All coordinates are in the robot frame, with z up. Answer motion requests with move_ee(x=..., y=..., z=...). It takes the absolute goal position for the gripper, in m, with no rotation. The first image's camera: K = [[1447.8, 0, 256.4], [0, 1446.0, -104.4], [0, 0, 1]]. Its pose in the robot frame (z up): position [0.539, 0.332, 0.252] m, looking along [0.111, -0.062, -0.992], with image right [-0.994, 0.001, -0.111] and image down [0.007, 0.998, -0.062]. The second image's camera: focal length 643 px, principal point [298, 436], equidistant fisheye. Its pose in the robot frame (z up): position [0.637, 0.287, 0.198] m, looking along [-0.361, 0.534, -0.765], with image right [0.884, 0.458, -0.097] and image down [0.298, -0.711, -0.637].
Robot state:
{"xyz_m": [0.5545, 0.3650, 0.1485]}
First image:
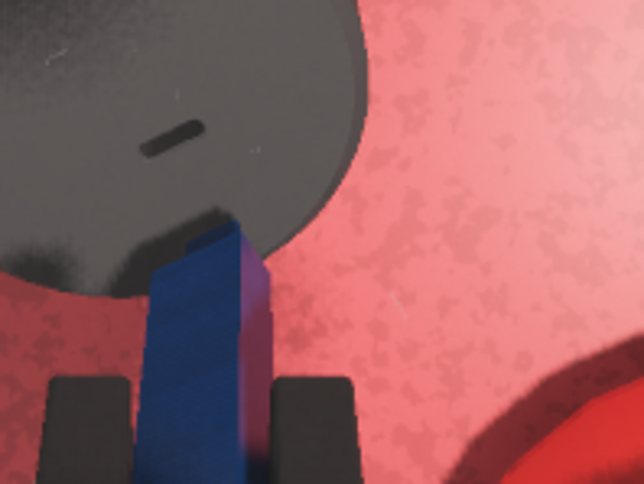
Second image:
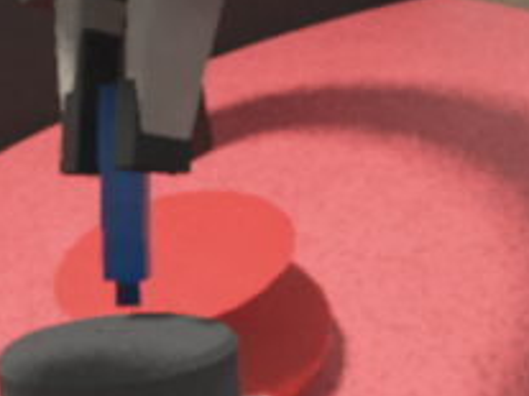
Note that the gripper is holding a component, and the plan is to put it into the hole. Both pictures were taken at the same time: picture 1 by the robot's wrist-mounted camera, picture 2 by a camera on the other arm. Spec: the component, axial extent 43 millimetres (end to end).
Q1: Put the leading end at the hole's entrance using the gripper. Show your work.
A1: Now at [0.5545, 0.3650, 0.1485]
Move by [0.0034, -0.0082, 0.0019]
x: 0.5545 + 0.0034 = 0.5579
y: 0.3650 - 0.0082 = 0.3568
z: 0.1485 + 0.0019 = 0.1504
Answer: move_ee(x=0.5579, y=0.3568, z=0.1504)
